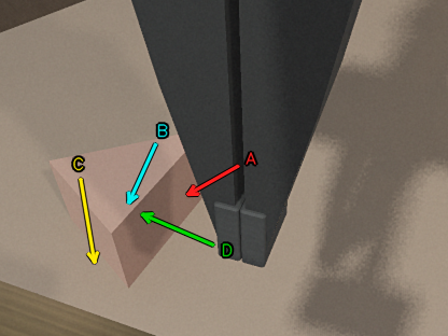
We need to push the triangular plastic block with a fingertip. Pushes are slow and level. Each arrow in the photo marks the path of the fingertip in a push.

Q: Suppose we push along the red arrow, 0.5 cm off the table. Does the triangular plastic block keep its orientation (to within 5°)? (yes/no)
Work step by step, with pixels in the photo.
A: The push goes from [237, 166] to [188, 194].
In the photo, it goes mostly left.
The center of mass is at [131, 201]. Projected to the push's height, it's at [136, 222].
The push's line passes through the center of mass.
Pushing left, through the center of mass, slides it with almost no turn.
Answer: yes
